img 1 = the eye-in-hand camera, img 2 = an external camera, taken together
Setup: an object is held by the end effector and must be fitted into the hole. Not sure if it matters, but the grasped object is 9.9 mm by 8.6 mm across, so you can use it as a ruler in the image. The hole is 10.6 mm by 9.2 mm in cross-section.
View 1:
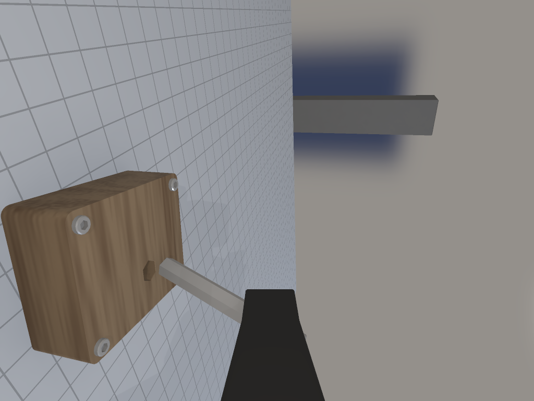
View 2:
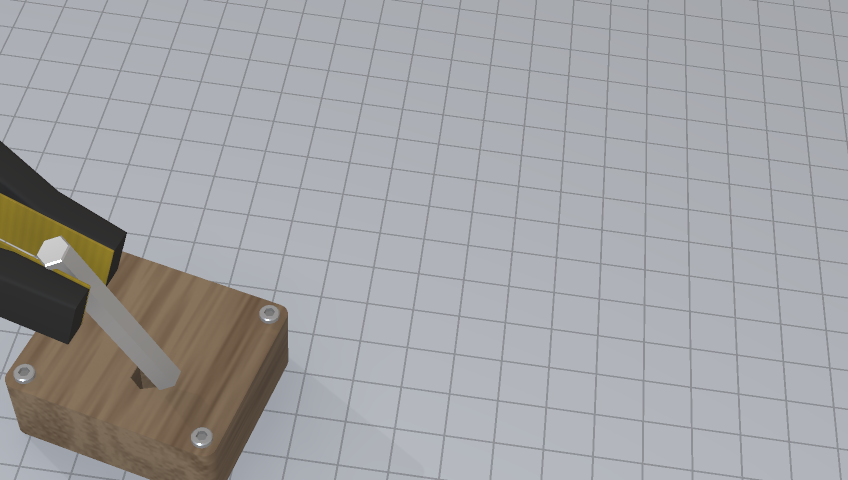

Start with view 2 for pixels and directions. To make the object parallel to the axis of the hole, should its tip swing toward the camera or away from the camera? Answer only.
toward
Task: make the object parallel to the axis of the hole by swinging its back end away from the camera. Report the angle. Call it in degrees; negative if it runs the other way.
1.9
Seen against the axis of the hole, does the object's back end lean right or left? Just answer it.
left
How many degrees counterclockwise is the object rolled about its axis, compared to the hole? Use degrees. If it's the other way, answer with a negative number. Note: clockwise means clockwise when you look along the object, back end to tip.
0.2
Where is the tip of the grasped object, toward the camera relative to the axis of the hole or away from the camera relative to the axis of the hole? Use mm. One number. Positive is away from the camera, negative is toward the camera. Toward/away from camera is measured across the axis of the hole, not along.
-4
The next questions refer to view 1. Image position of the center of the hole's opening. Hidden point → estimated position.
(149, 270)
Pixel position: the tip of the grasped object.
(165, 265)
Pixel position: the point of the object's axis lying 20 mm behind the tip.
(196, 284)
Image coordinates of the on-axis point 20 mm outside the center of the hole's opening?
(188, 276)
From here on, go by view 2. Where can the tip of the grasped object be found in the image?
(166, 376)
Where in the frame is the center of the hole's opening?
(148, 375)
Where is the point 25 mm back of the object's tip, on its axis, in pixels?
(132, 339)
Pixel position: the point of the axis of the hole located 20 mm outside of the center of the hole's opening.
(142, 338)
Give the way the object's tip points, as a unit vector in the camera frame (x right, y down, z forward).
[0.24, 0.53, 0.81]
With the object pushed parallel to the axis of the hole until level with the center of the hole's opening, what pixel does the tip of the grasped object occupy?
(167, 383)
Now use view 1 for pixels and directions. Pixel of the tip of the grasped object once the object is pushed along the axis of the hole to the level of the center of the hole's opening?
(158, 264)
